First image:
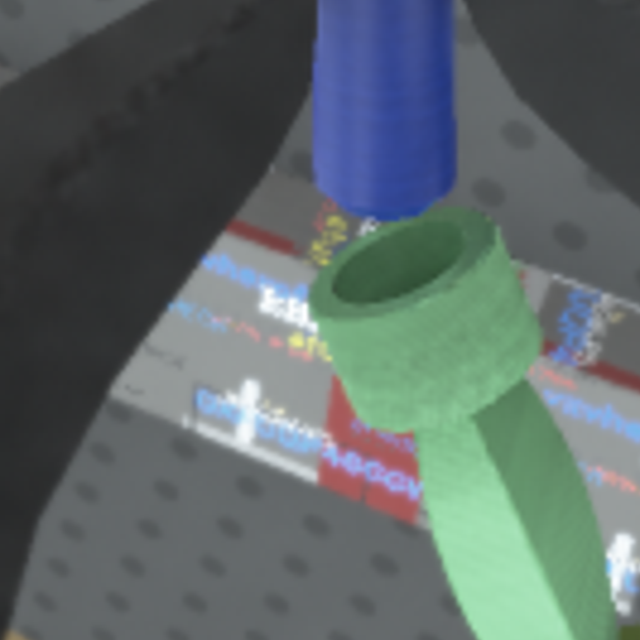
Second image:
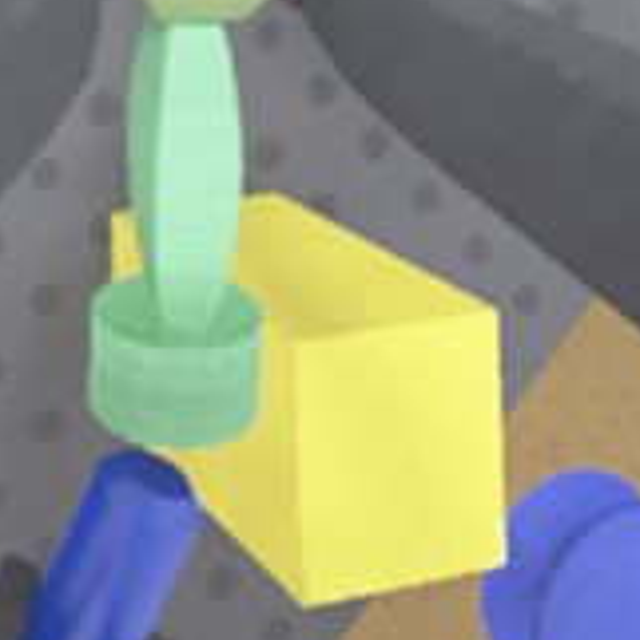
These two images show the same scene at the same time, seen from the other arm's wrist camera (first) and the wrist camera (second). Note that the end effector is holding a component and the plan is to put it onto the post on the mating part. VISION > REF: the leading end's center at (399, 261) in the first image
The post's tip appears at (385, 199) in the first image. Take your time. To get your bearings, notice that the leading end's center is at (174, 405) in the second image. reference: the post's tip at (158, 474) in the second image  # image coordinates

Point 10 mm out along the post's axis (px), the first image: (386, 336)
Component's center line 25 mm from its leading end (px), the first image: (539, 576)
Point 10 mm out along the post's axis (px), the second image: (208, 367)
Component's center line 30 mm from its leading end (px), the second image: (185, 48)
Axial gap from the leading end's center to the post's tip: 5.2 mm
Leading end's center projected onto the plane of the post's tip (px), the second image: (148, 460)
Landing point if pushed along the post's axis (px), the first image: (399, 189)
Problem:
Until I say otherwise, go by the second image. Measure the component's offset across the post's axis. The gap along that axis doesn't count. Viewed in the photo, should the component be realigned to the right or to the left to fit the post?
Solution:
Right
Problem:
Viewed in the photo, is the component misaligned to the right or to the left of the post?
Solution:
Left
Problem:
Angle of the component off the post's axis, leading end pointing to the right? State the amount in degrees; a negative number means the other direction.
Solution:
21
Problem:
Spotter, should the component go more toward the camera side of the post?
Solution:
Yes
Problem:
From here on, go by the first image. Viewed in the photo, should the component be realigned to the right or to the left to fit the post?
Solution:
Left
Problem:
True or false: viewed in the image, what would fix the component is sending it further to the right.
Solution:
False
